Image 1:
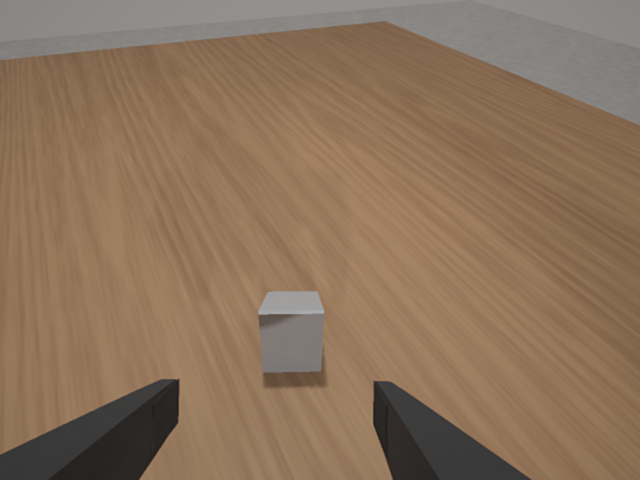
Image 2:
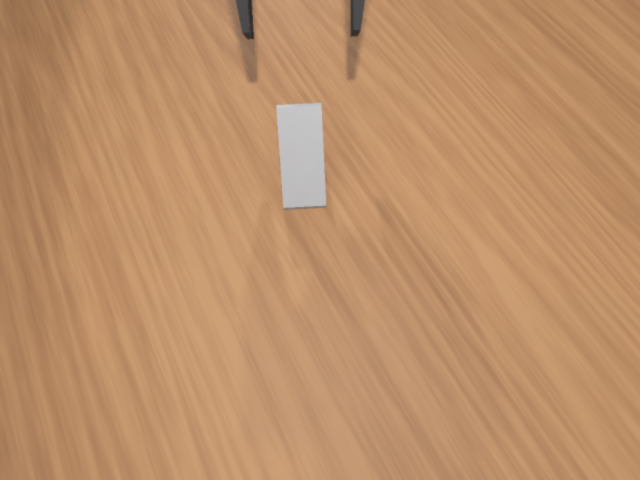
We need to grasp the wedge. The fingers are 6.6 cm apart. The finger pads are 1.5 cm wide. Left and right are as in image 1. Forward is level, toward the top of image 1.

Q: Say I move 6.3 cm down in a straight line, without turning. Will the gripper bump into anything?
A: Yes.
